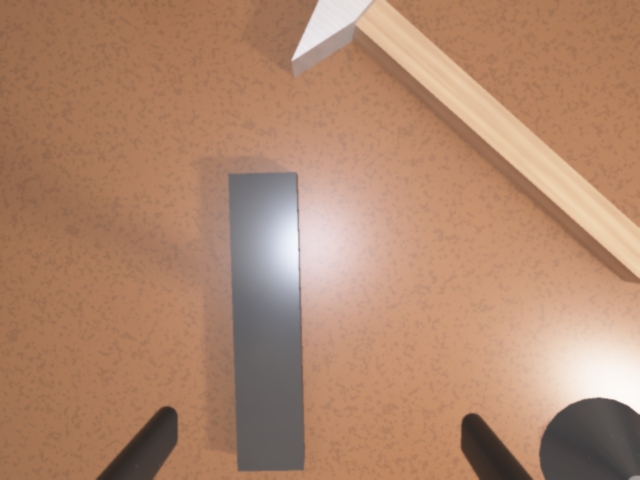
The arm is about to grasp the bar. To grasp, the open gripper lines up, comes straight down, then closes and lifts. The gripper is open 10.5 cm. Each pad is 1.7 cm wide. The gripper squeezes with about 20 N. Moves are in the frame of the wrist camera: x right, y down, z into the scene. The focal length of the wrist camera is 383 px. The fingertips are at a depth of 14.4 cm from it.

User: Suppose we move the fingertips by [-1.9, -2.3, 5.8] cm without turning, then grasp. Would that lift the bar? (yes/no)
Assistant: no
